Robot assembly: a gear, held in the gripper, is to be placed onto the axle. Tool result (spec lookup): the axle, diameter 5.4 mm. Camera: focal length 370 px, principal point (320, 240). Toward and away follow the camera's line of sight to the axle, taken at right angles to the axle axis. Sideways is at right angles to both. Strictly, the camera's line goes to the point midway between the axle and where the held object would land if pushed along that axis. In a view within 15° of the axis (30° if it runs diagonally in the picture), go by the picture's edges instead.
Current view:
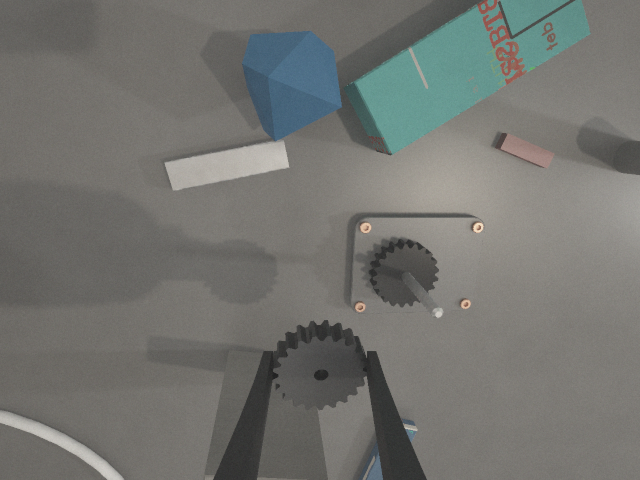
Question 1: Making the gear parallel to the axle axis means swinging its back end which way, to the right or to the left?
right
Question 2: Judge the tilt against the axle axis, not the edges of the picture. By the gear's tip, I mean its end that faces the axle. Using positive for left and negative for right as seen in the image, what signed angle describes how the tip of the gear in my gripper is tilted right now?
-3°
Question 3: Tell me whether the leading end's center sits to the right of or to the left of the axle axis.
left
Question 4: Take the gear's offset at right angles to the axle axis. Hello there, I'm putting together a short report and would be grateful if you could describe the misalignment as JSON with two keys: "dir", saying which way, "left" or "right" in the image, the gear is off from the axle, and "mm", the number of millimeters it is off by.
{"dir": "left", "mm": 53.5}
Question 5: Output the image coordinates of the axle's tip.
(438, 314)
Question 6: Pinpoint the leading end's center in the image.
(318, 357)
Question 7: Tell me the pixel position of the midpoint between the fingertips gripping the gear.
(320, 360)
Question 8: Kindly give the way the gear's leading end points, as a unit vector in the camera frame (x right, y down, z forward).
[-0.11, -0.41, 0.91]
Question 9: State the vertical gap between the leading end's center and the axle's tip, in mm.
8.9 mm
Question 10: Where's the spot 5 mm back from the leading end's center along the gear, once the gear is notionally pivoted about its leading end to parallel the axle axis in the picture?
(319, 365)
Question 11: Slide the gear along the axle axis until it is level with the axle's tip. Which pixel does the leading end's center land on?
(316, 345)
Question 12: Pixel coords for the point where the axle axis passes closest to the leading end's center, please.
(447, 324)
